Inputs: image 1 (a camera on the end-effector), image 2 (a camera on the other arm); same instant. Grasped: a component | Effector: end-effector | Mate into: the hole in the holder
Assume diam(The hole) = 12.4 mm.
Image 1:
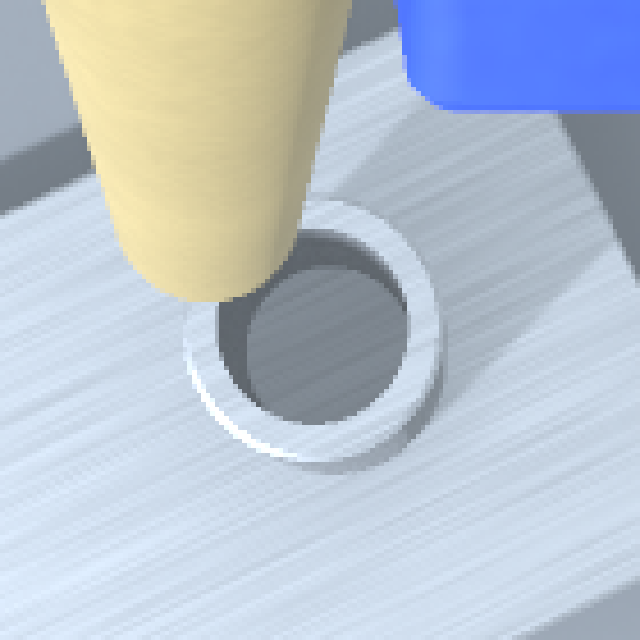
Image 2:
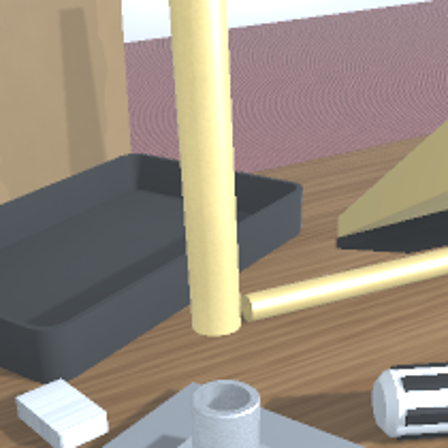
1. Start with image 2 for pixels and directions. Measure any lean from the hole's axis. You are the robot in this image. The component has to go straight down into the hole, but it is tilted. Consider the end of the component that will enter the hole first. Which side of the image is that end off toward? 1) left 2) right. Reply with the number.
2
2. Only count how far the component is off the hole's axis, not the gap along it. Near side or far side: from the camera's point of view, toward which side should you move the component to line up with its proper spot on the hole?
Far side
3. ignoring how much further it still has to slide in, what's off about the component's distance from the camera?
it's too close
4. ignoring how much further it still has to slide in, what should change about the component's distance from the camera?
make it farther
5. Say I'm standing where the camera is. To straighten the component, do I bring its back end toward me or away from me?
Toward
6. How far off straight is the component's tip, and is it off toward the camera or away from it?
4°, toward the camera
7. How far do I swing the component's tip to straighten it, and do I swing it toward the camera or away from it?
4°, away from the camera
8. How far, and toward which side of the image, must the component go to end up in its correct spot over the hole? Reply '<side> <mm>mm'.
right 1.9mm
